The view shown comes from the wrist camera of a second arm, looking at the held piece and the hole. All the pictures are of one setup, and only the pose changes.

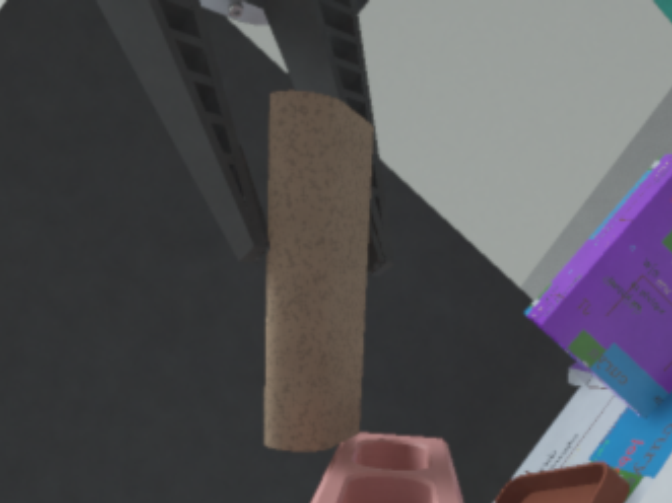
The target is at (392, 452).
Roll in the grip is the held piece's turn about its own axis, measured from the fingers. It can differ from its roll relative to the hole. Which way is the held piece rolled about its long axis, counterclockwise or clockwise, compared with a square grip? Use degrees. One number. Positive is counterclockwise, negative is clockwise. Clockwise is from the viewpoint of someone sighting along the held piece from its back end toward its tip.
+29
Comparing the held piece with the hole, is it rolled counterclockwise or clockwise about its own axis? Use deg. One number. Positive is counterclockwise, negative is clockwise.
-15
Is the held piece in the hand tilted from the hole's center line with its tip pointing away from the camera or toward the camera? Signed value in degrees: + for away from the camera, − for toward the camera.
0
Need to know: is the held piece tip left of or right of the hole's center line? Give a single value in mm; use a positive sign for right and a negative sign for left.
-22
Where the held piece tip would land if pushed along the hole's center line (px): (314, 448)

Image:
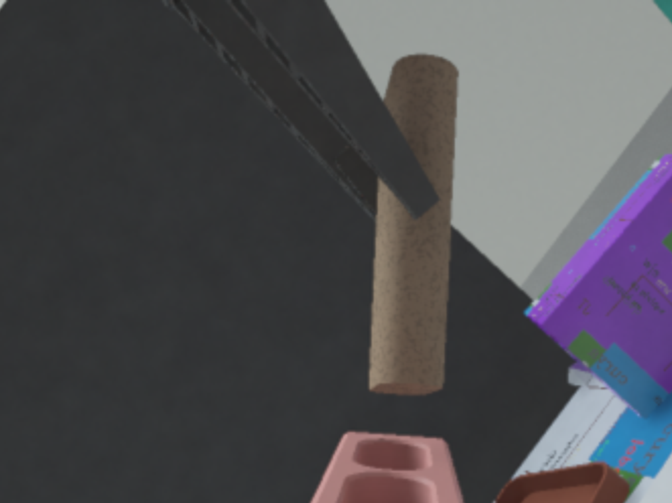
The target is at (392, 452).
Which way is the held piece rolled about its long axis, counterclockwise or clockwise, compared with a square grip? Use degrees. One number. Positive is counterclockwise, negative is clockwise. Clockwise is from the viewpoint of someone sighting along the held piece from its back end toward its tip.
0
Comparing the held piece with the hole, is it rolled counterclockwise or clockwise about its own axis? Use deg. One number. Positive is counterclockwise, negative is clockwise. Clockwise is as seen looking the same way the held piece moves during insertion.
+8
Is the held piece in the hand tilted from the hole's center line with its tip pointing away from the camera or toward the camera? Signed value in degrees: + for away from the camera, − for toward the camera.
-11
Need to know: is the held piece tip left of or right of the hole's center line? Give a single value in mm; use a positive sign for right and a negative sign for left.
+2
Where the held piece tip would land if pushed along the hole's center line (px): (399, 450)

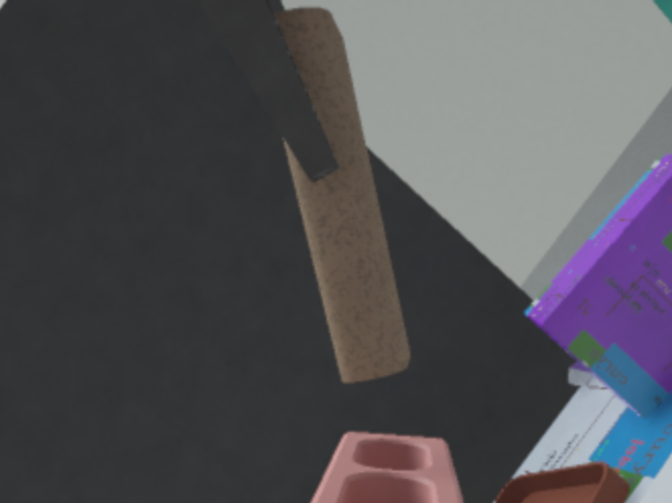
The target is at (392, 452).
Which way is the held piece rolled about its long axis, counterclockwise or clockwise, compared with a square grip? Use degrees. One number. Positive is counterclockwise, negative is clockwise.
-1
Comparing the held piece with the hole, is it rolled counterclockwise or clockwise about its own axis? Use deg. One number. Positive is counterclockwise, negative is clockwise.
-3
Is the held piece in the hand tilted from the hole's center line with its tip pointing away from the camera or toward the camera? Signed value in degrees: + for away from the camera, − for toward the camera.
+3
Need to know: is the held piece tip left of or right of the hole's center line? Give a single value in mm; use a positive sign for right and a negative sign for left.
-6
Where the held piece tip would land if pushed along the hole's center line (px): (372, 450)

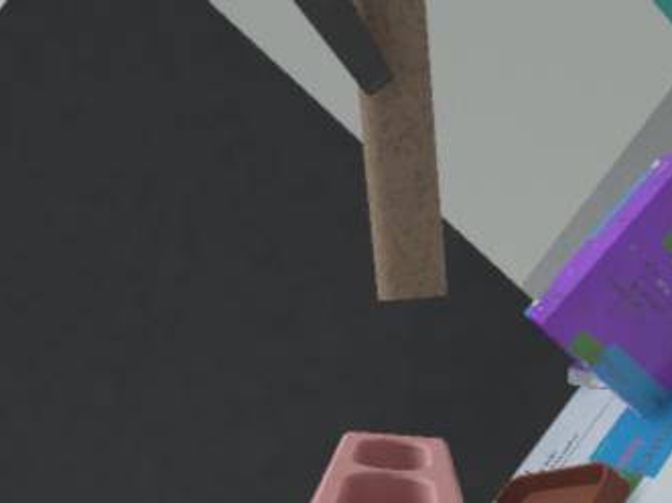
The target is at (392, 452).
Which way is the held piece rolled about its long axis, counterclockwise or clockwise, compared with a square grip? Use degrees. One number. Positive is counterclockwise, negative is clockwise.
+9
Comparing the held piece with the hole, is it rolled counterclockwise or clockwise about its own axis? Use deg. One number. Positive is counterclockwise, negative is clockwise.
-1
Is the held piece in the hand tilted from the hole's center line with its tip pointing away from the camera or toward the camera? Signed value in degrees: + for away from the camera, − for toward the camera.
+2
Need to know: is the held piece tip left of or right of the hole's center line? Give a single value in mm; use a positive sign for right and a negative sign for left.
+3
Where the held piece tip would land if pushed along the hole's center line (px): (401, 453)
